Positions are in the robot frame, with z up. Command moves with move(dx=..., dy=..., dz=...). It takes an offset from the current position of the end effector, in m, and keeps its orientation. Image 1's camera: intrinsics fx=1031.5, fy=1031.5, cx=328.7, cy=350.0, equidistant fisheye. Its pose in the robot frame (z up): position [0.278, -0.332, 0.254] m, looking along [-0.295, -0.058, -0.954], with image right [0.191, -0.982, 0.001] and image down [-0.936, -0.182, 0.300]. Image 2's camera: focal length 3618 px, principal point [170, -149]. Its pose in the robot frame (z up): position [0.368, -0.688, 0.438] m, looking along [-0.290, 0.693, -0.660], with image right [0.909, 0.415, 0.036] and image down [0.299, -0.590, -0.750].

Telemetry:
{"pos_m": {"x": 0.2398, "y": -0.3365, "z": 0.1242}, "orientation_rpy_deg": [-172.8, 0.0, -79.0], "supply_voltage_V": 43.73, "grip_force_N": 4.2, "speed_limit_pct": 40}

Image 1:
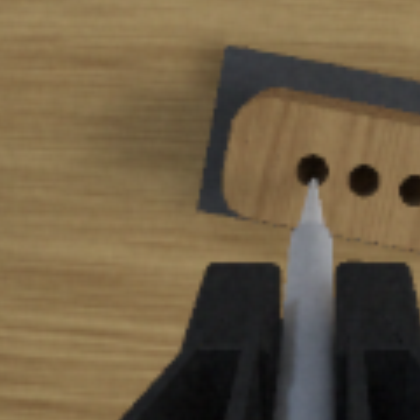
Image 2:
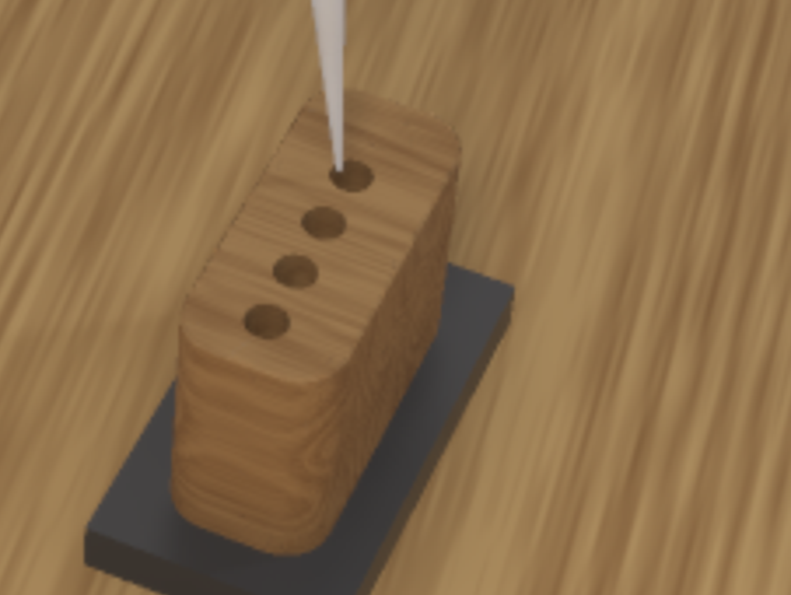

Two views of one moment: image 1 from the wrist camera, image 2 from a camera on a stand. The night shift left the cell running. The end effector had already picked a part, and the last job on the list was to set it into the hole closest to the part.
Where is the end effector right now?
{"x": 0.2398, "y": -0.3365, "z": 0.1242}
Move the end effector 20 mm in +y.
move(dx=0.0000, dy=0.0200, dz=0.0000)
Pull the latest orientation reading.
[-172.8, 0.0, -79.0]
